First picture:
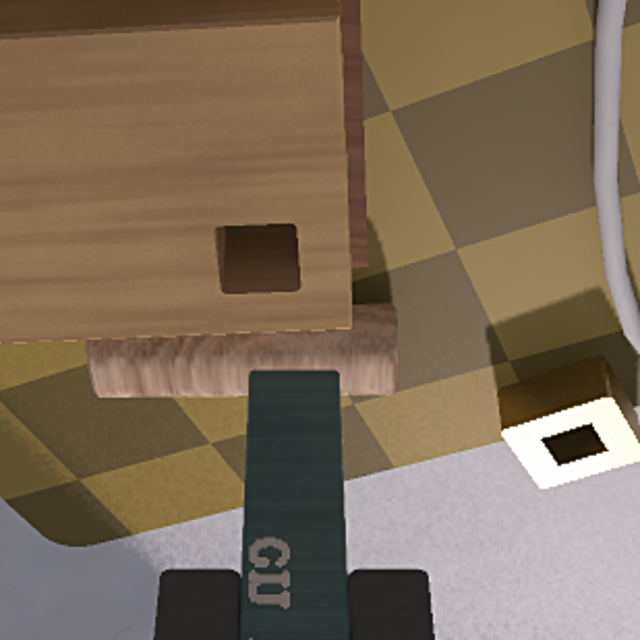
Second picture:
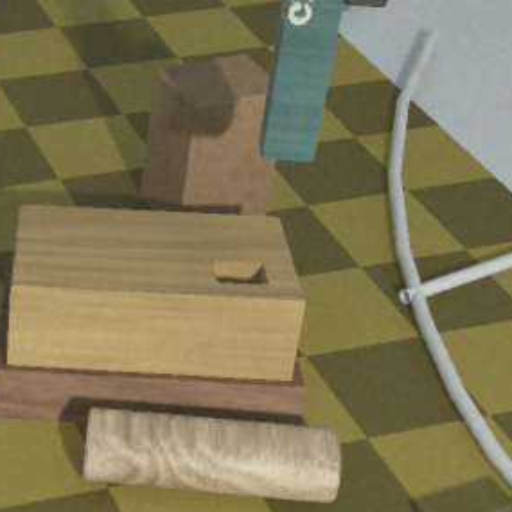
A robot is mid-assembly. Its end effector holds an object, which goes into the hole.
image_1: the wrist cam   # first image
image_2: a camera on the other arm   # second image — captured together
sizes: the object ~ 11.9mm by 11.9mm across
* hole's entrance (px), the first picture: (258, 259)
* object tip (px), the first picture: (294, 404)
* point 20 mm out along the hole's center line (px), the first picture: (253, 341)
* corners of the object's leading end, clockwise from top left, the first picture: (248, 369), (339, 369), (337, 436), (250, 436)
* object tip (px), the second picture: (285, 150)
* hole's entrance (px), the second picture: (240, 273)
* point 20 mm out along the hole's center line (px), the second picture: (252, 195)
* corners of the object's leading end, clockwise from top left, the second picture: (258, 139), (310, 144), (313, 162), (260, 157)
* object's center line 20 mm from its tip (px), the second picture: (301, 63)
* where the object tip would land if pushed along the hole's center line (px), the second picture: (265, 277)
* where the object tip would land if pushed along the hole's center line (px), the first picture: (297, 266)
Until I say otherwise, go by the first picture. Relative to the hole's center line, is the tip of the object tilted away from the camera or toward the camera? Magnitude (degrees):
0 deg
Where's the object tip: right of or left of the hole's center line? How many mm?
6 mm right
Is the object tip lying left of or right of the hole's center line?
right
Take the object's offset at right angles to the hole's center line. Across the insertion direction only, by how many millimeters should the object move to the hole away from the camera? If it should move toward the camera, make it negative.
-1 mm
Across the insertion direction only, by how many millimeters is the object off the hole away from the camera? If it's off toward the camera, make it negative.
+1 mm
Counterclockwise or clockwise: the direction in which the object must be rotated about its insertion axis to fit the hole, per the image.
counterclockwise
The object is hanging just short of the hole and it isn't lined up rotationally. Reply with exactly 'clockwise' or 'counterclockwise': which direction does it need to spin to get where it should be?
counterclockwise
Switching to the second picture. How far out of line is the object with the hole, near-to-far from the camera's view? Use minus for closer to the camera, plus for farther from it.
-1 mm
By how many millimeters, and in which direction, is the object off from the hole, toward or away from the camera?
1 mm toward the camera
